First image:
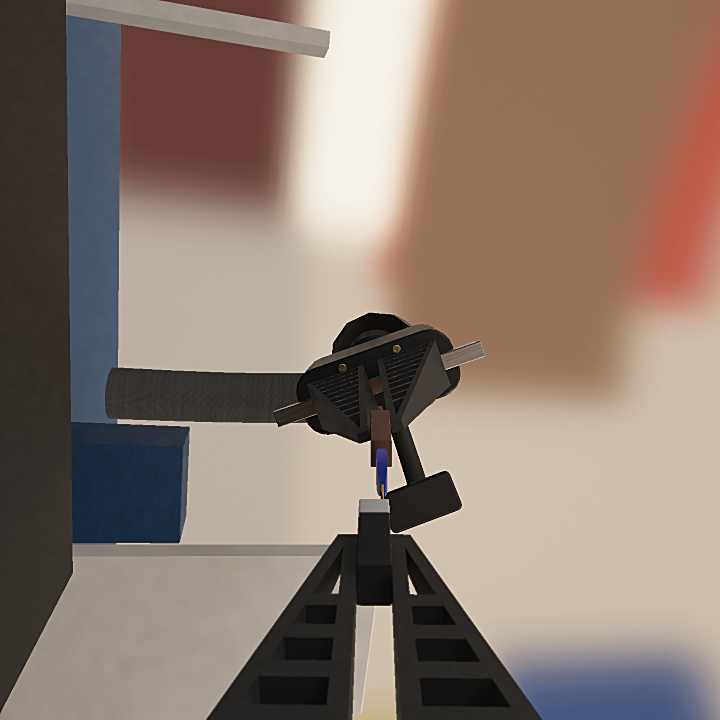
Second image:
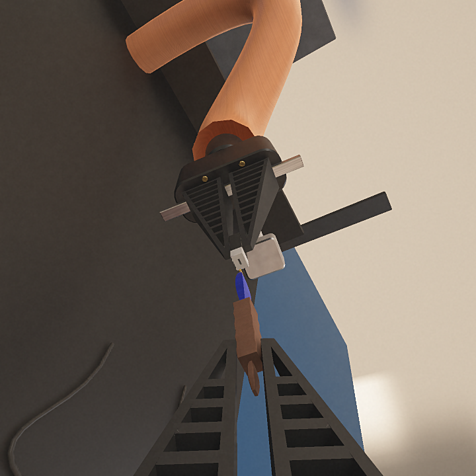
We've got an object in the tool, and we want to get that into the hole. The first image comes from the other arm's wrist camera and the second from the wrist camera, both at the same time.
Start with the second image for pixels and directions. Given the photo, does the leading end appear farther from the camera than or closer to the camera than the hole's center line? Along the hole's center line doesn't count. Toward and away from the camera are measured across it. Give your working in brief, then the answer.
Leading end at x=240, y=270, hole at x=239, y=261
Gap along the axis ≈ 24.9 mm
Pushed straight in, it lands at x=238, y=246
Its miss has a component of 15.2 px closer to the camera
Scale that way ≈ 1.56 px/mm
Offset = 15.2 / 1.56 = 9.7 mm
=> Closer
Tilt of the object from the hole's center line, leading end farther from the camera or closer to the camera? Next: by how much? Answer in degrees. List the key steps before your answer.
Leading end at x=240, y=270
50 mm back along its center line: x=249, y=340
If it were straight, that would be at x=249, y=340
The difference has a component of 0.1 px farther from the camera
At about 2.06 px/mm, that's 0.1 / 2.06 = 0.0 mm
Its rear end leans asin(0.0 / 50) = 0° that way
=> 0°
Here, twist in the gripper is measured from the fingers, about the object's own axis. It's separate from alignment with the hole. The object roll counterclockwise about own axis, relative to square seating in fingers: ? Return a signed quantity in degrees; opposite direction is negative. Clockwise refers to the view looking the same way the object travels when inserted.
+19
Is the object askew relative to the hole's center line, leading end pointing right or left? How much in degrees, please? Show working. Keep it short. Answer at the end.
Leading end at x=240, y=270
50 mm back along its center line: x=249, y=340
If it were straight, that would be at x=249, y=340
The difference has a component of 0.4 px left
At about 2.68 px/mm, that's 0.4 / 2.68 = 0.1 mm
Its rear end leans asin(0.1 / 50) = 0° that way
=> 0°
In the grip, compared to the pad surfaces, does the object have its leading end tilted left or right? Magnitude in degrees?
Left, 3°
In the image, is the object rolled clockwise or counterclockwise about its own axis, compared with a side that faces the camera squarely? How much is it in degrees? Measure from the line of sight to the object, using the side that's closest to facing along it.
Hard to tell from this view: somewhere between 6° clockwise and 36° counterclockwise. A closer look or another angle would help.
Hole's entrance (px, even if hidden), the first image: x=374, y=516
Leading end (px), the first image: x=382, y=499
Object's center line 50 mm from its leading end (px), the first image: x=380, y=432
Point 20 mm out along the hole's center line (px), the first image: x=373, y=478
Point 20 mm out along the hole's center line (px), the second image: x=242, y=281
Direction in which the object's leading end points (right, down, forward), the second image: [-0.05, -0.45, 0.89]
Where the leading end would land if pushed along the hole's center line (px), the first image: x=384, y=548
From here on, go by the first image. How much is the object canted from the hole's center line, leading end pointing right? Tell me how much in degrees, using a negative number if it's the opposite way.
0
